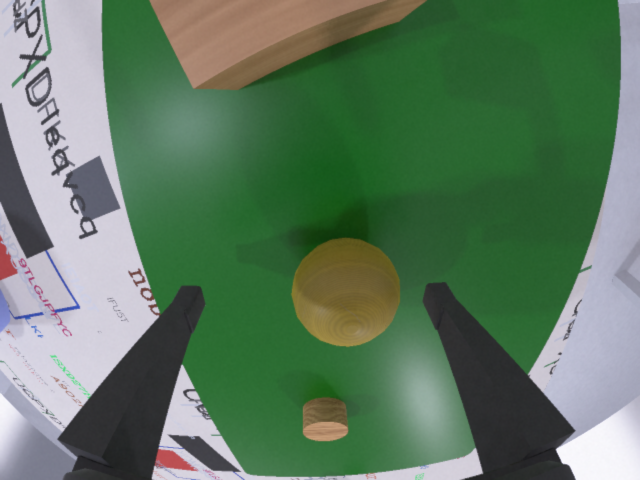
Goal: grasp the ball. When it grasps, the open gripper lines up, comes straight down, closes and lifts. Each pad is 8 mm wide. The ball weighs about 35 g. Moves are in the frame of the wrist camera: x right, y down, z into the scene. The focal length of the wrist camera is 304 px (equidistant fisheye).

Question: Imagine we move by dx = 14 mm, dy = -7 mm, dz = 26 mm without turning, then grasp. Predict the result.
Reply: It's held firmly, and lifts cleanly.

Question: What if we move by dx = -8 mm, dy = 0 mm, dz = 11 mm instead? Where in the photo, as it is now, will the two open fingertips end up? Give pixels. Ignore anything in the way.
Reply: (197, 290) and (399, 289)

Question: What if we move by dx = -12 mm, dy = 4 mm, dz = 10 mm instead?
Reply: (188, 299) and (389, 299)

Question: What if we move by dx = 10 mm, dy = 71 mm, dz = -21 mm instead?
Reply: (226, 468) and (443, 458)

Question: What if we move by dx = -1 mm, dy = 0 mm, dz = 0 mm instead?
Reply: (200, 295) and (420, 292)

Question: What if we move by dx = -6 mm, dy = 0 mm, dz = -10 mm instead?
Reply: (181, 299) and (418, 297)
